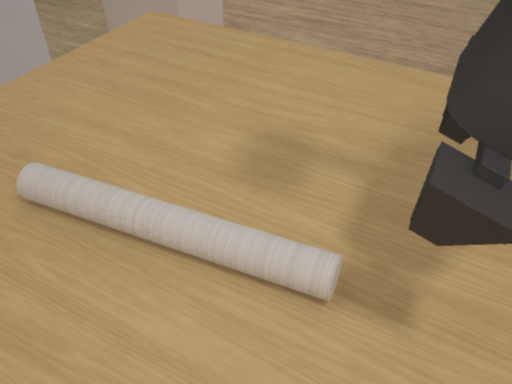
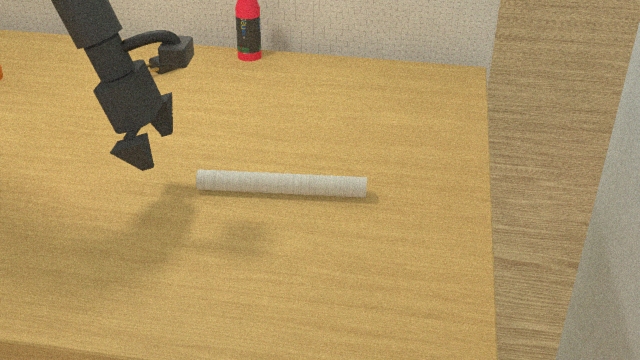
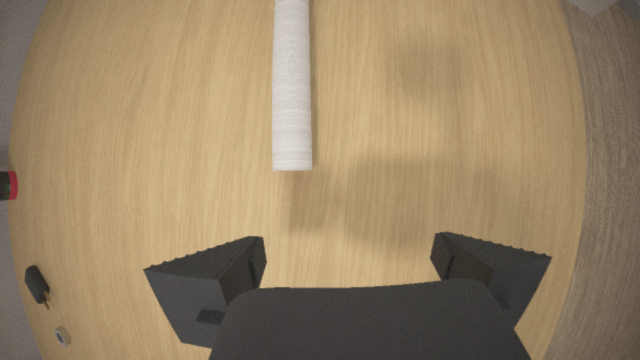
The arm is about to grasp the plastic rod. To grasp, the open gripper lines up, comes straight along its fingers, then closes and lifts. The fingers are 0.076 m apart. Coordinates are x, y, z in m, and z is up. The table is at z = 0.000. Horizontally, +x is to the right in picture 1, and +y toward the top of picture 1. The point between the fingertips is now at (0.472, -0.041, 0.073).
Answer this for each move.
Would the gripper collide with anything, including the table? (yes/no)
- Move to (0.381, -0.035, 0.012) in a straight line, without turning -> no
